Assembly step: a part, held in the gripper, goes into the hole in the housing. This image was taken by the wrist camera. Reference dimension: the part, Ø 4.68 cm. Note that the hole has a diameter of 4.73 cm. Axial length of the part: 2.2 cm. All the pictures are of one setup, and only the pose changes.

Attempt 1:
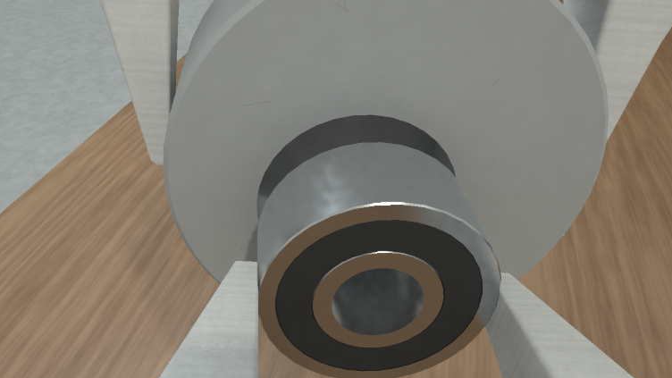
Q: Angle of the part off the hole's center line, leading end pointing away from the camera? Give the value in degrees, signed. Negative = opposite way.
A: 0

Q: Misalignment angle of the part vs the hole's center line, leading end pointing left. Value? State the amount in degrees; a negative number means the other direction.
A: 0

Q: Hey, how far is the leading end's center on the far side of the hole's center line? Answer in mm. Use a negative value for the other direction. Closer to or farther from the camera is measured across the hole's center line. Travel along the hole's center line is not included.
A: 0.0

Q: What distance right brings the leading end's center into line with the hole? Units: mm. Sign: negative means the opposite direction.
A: 0.0

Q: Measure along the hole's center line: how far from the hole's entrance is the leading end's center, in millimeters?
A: 11.7 mm

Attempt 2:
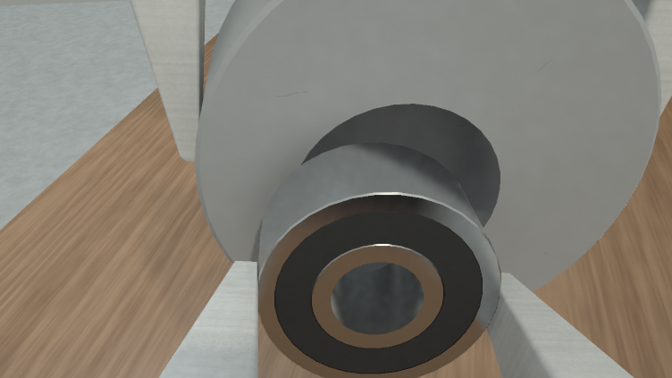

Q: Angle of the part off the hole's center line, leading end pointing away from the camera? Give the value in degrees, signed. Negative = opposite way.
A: 5

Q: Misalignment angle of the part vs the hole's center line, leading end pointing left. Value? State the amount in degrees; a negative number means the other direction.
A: -1

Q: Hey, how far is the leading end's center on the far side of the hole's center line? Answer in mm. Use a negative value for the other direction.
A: 2.6

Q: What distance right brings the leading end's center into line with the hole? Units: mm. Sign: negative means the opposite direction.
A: 8.6

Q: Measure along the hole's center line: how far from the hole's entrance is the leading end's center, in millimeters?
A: 8.2 mm

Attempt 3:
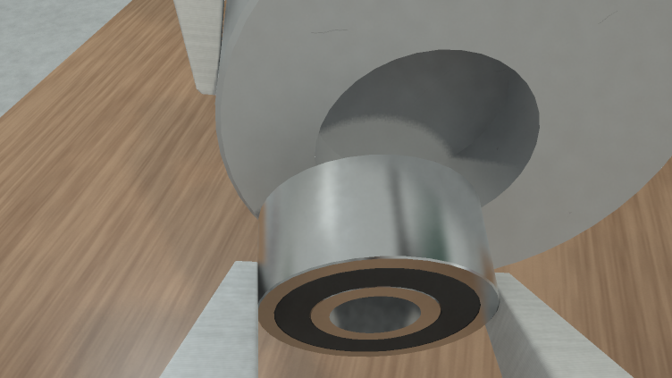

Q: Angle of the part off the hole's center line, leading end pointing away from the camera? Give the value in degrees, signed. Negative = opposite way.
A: -12

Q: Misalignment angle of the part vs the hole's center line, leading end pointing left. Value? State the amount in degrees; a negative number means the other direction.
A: -5

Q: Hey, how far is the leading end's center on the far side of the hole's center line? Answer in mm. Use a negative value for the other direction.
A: 6.4

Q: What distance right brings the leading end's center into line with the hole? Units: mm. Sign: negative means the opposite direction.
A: 15.2

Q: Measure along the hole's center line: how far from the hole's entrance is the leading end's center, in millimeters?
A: 11.6 mm

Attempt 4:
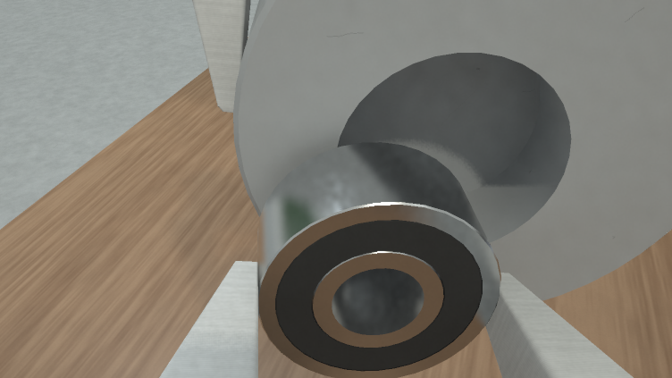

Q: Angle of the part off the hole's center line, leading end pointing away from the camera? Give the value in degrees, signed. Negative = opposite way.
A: -2

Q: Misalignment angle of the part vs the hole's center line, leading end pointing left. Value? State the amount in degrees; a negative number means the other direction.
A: 4

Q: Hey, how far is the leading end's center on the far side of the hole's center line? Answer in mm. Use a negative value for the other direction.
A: 11.5

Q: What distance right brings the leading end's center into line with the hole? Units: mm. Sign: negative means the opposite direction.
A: 20.6

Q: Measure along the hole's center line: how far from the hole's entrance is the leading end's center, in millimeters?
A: 3.6 mm

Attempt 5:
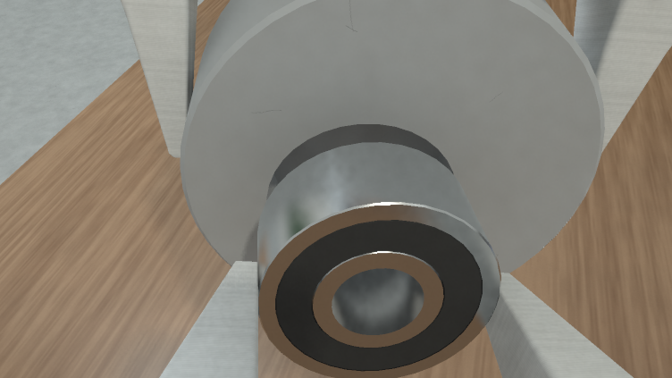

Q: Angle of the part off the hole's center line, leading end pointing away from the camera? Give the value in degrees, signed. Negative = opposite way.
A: 5

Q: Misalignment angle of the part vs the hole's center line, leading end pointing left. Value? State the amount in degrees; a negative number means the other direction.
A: 4

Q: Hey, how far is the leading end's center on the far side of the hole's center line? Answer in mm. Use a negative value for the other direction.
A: -7.0

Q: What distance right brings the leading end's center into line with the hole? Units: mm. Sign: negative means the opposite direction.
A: 0.2

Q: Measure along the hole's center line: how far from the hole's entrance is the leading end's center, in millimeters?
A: 19.3 mm

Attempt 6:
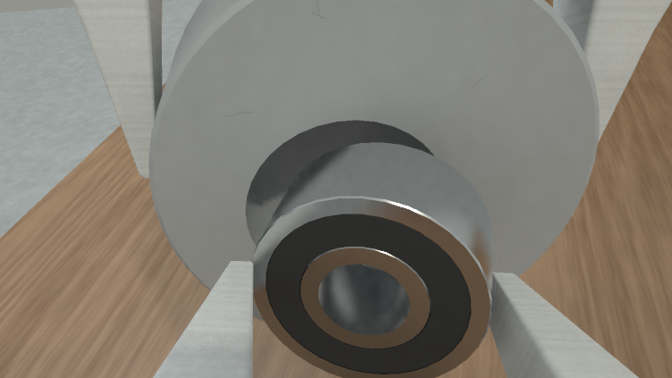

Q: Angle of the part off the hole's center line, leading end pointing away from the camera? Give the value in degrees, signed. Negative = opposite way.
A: 7

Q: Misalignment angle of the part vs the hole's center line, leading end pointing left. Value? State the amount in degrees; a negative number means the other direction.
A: -17

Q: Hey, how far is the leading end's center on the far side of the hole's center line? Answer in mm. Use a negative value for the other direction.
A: 1.8

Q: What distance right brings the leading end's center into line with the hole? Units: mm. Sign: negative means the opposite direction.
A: -6.3

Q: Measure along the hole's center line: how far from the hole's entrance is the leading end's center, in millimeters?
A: 10.3 mm

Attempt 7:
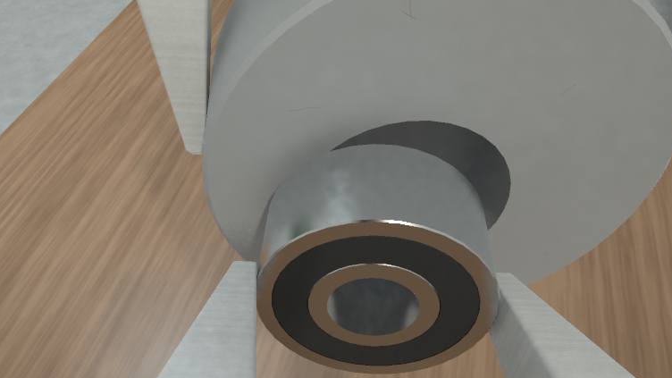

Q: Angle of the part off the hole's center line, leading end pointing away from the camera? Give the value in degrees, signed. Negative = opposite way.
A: 5

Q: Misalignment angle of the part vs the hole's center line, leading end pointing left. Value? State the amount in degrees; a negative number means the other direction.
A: -6

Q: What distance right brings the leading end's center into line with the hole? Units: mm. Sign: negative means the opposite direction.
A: 7.4

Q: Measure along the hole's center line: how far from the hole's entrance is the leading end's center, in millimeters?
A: 7.9 mm

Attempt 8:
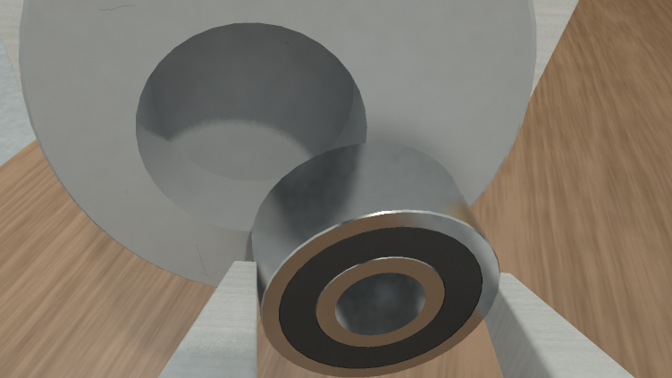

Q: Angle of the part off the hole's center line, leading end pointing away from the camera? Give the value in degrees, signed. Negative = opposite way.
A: -4

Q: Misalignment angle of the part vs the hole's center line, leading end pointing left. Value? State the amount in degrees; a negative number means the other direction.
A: 5

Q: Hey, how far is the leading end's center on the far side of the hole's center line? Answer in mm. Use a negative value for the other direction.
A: 24.1

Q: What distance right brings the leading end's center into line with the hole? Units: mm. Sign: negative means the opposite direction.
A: -20.0

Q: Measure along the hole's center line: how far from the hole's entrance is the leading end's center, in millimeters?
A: 4.3 mm
